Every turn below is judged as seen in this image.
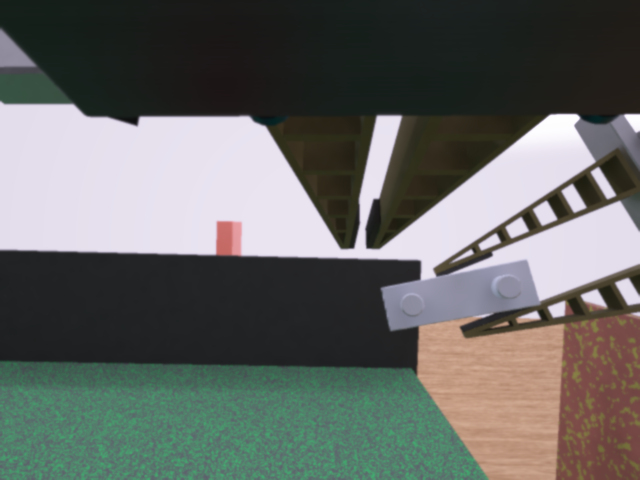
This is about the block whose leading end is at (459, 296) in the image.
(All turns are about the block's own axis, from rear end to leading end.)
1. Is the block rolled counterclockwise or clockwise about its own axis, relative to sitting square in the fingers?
Clockwise
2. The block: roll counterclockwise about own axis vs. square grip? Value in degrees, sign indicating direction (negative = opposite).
-11
